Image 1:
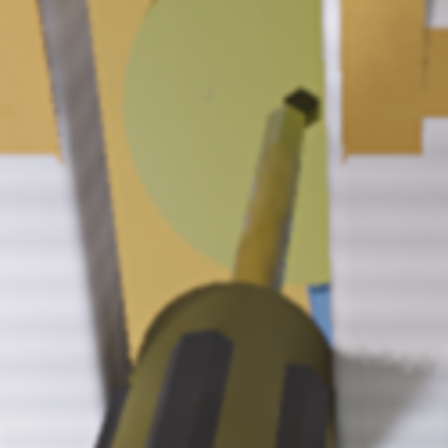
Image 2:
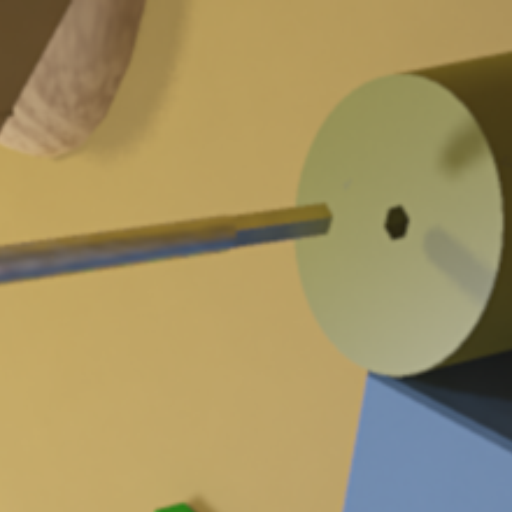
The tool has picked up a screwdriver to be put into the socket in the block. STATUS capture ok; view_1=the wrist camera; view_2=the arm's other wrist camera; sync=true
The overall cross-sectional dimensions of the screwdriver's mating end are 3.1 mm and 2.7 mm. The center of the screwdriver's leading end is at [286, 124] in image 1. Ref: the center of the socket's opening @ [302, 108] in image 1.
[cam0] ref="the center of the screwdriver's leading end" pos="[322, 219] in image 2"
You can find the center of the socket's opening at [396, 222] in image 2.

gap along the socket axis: 8 mm
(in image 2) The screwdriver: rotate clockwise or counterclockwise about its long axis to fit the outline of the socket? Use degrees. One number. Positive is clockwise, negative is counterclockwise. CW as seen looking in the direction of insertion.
-2
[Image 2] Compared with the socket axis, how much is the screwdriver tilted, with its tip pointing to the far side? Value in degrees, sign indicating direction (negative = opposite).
+5
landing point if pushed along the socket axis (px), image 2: [398, 203]
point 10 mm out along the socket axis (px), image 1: [291, 159]
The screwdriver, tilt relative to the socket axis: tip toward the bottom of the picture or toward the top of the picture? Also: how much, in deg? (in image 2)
4° down
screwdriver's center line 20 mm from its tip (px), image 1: [269, 214]
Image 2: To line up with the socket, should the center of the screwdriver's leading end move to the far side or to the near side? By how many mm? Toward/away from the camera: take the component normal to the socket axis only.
0 mm
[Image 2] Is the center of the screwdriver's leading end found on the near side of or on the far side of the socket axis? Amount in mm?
0 mm
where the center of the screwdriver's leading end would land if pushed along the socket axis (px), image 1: [295, 86]
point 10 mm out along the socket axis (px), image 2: [298, 244]
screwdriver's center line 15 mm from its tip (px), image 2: [174, 240]
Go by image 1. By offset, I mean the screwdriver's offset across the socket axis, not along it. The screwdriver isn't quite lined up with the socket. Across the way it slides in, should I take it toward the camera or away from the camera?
away
